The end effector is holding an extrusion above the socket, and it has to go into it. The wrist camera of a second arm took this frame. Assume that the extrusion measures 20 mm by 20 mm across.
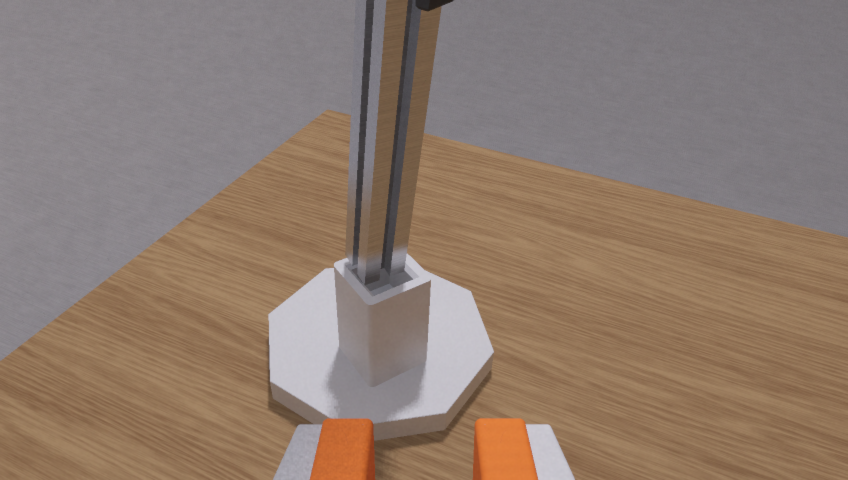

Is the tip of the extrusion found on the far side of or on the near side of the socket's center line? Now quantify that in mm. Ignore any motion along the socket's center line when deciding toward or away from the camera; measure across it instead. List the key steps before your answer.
Bottom at [374, 263], socket at [382, 271]
Gap along the axis ≈ 1.8 mm
Pushed straight in, it lands at [374, 266]
Its miss has a component of 5.2 px to the far side
Scale that way ≈ 1.42 px/mm
Offset = 5.2 / 1.42 = 3.7 mm
Answer: Far side, 3.7 mm
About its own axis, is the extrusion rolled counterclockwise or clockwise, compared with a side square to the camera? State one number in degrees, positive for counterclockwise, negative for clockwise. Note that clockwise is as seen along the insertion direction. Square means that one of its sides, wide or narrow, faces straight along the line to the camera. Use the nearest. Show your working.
Across its bottom, its midline runs from [354, 269] to [393, 256]
Square to the camera, that would run from [352, 261] to [396, 264]
So it's rolled about 31° counterclockwise
Answer: +31
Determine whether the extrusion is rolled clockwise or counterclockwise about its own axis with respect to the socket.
Clockwise
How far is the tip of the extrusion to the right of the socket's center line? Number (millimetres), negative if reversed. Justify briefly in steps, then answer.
Bottom at [374, 263], socket at [382, 271]
Gap along the axis ≈ 1.8 mm
Pushed straight in, it lands at [374, 266]
Its miss has a component of 7.4 px left
Scale that way ≈ 2.2 px/mm
Offset = 7.4 / 2.2 = 3.4 mm
Answer: -3.4
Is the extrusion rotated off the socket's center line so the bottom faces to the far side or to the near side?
Far side
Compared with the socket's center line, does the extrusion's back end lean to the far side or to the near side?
Near side
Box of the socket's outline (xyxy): [350, 251, 413, 292]
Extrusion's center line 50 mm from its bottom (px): [382, 179]
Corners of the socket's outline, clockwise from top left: [350, 266], [389, 251], [413, 276], [374, 292]
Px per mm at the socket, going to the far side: 1.4
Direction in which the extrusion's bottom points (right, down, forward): [-0.11, 0.69, 0.71]
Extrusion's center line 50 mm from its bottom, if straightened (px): [373, 168]
